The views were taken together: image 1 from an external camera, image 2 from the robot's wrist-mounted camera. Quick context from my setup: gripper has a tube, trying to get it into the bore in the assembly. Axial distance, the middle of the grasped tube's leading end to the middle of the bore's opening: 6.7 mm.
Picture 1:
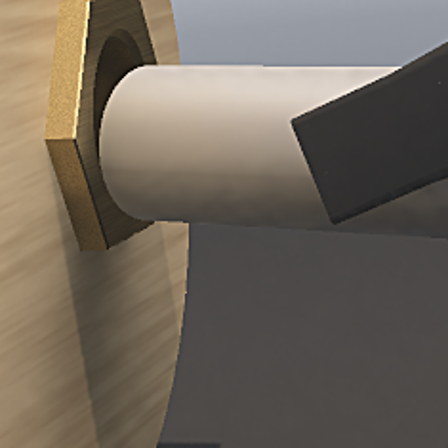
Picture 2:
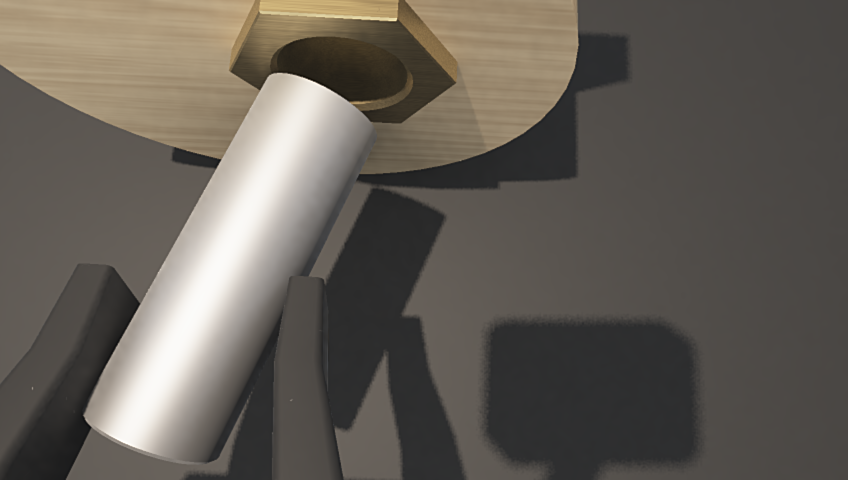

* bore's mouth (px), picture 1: [123, 117]
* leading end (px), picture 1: [148, 143]
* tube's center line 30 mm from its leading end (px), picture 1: [271, 147]
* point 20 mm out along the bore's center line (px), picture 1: [220, 112]
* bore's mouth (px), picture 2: [342, 78]
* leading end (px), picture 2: [322, 111]
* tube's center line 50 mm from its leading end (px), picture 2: [224, 297]
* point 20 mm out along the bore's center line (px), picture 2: [335, 156]
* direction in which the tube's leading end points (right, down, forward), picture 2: [0.40, -0.89, 0.21]
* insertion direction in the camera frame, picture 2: [0.05, -0.97, 0.23]
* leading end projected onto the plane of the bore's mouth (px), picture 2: [324, 86]
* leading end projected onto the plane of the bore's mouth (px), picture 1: [116, 144]
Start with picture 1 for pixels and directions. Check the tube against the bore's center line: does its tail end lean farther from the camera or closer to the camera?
closer
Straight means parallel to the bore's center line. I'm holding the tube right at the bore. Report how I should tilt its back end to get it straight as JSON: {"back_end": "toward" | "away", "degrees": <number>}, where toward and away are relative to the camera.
{"back_end": "away", "degrees": 21}
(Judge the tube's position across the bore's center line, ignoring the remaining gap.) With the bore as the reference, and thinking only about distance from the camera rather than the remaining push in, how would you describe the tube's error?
Closer to the camera than the target
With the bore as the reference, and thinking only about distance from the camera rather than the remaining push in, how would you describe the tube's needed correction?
Further from the camera
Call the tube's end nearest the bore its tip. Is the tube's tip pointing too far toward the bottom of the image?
No
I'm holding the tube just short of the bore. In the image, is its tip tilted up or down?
Up
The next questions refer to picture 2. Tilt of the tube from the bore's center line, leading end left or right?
right
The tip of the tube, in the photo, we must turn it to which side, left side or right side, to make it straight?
left
